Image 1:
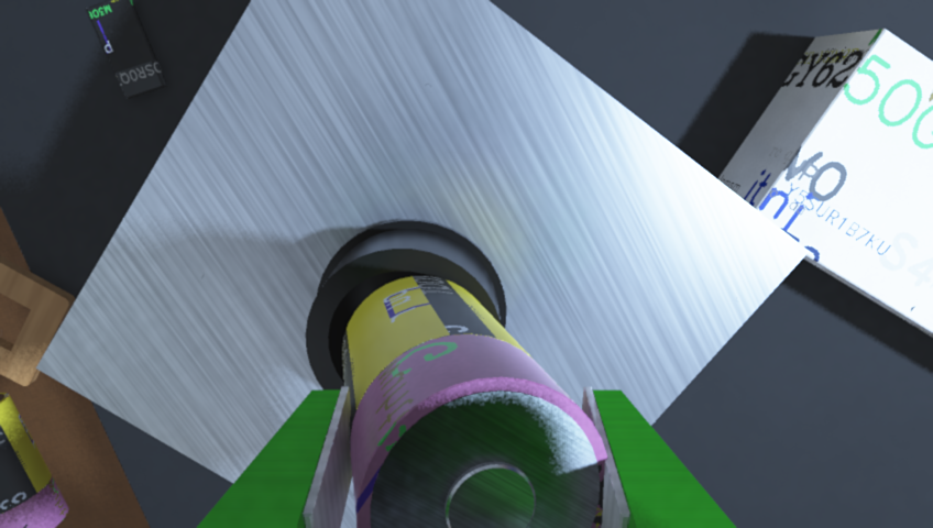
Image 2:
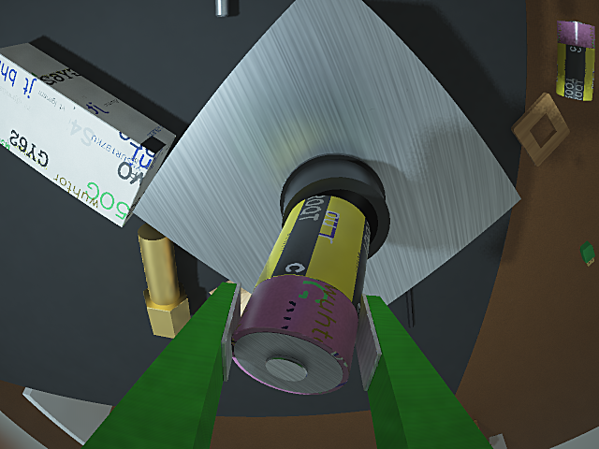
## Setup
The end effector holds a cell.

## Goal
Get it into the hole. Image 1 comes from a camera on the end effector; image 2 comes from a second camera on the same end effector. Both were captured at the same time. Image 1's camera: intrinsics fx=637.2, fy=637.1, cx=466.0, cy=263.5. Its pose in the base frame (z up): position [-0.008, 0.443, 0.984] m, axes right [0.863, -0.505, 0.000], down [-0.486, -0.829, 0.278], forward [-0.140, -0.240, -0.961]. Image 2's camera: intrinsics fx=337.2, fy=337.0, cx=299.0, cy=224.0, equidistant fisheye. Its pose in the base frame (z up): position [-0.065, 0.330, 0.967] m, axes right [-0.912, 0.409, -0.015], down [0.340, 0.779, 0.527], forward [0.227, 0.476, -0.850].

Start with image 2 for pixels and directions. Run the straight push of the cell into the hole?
No. Tilt the cell's back end 13° right, pivoting on its leading end. Move the cell 3.6 mm right and 0.8 mm farther from the camera. Then slide it straight in.
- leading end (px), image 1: (419, 349)
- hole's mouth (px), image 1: (404, 343)
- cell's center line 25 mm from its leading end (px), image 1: (439, 393)
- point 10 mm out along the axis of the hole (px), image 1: (399, 362)
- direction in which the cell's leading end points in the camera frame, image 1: [-0.21, -0.19, 0.96]
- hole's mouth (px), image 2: (336, 227)
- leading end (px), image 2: (328, 231)
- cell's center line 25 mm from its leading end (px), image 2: (315, 275)
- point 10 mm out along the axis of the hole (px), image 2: (338, 241)
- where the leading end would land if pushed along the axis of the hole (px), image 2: (327, 226)
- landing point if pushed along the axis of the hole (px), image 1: (420, 343)

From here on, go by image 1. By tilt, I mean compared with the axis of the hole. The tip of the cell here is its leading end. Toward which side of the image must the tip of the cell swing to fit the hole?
Right

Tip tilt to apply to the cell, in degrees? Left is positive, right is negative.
-11°
